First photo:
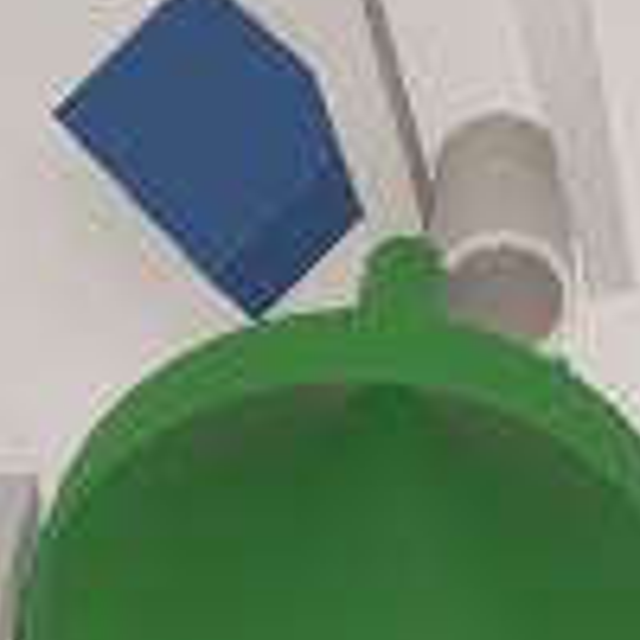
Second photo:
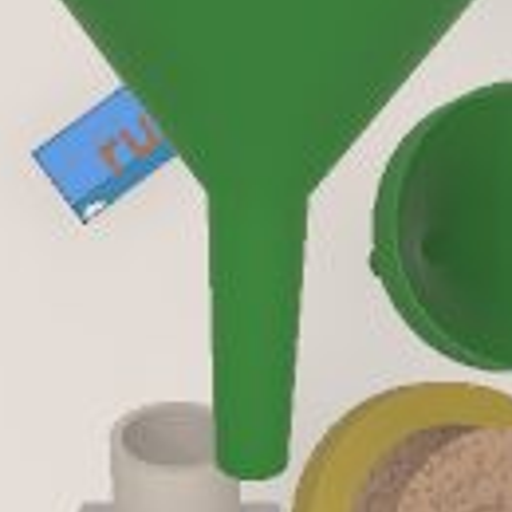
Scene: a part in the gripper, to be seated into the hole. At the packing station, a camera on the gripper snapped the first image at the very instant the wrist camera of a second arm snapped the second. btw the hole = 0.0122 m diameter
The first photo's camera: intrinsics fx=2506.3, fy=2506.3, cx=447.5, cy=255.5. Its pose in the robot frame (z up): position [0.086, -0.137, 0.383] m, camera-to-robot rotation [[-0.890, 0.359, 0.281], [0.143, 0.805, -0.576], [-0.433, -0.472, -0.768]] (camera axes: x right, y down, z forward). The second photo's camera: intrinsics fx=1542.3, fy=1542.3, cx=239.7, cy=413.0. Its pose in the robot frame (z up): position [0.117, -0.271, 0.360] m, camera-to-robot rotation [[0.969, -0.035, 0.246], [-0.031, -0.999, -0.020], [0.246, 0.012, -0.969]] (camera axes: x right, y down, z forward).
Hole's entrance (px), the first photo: (503, 300)
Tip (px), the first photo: (405, 274)
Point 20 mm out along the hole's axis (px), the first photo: (505, 391)
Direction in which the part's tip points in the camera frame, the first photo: [0.03, -0.40, 0.92]
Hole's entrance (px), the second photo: (174, 436)
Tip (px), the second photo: (251, 459)
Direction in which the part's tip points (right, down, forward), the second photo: [-0.02, 0.83, 0.55]
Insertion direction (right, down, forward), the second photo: [0.00, 0.84, 0.54]
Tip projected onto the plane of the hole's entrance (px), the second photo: (251, 461)
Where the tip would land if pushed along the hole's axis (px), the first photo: (405, 273)

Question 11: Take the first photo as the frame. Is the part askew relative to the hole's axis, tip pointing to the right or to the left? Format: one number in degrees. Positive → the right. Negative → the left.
1

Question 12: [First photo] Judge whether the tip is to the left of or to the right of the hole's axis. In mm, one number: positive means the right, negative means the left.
-9.8

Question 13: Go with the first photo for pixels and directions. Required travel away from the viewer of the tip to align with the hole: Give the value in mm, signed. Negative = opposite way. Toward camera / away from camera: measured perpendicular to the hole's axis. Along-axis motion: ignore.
2.9

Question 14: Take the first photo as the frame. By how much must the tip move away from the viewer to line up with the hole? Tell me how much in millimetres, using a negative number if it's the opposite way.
2.9

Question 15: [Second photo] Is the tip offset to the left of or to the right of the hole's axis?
Right

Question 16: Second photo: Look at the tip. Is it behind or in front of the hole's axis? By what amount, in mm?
5.3 mm in front

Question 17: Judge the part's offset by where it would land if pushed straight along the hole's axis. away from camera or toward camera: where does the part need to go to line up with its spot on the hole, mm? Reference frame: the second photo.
away from camera, 5.3 mm
